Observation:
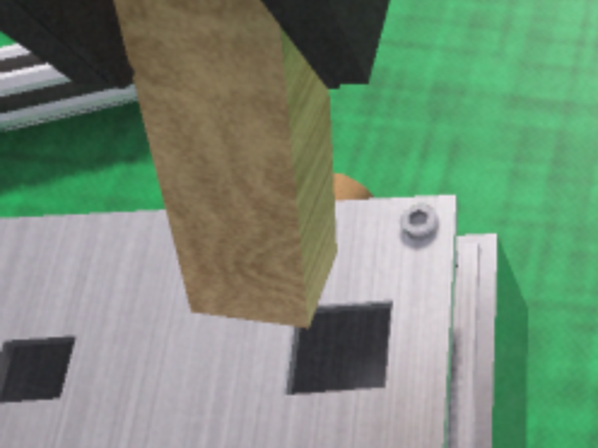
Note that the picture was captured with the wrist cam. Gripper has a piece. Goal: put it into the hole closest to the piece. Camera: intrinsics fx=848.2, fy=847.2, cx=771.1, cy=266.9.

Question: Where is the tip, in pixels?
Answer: (268, 281)
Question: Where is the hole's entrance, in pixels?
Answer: (339, 346)
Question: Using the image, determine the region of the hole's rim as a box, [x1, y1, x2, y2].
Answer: [284, 301, 390, 394]
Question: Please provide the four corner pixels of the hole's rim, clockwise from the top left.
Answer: (296, 308), (390, 301), (383, 386), (284, 394)
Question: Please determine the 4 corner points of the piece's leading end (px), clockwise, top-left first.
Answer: (230, 235), (337, 253), (308, 328), (190, 312)
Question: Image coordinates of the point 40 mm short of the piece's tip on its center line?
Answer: (231, 18)
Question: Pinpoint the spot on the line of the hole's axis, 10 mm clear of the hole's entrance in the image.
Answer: (314, 322)
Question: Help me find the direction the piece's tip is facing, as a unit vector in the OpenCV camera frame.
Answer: [-0.32, 0.65, 0.69]
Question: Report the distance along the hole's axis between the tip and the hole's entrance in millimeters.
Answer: 26.7 mm
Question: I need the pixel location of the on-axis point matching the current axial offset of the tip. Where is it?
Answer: (264, 272)
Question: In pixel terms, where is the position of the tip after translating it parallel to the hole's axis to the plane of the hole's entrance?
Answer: (342, 353)
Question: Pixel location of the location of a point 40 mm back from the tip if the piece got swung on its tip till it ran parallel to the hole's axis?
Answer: (68, 84)
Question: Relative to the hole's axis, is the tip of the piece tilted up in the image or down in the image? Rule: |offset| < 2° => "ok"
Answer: Down
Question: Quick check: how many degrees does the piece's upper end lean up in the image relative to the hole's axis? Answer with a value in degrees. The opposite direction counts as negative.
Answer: 16
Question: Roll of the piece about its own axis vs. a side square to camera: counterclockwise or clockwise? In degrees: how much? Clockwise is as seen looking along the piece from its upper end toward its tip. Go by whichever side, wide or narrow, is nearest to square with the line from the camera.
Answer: Clockwise, 22°
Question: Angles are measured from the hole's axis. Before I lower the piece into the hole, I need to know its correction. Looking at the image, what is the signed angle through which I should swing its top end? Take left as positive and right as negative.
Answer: 14°
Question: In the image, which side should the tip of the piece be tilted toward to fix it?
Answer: Right
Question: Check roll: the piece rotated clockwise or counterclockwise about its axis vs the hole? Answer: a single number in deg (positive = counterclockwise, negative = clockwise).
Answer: -7
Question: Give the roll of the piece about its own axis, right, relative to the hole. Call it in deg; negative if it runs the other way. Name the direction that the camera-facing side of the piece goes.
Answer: -7
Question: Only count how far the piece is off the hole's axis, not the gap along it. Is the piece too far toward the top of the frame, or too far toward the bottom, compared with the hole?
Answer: Too far toward the bottom
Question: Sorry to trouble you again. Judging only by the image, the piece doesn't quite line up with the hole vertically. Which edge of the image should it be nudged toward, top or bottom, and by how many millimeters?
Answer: Top, 1.2 mm
